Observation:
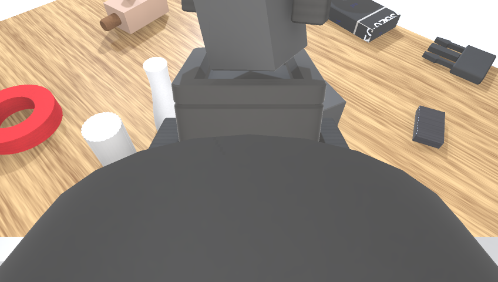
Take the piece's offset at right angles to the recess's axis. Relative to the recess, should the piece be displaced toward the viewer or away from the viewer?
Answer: Away from the viewer
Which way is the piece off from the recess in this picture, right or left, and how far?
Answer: Right, 3.6 mm
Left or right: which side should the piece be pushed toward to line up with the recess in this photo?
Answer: left
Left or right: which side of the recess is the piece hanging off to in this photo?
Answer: right
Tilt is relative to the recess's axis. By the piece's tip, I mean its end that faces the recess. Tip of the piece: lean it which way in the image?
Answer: Left
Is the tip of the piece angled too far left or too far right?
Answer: Too far right
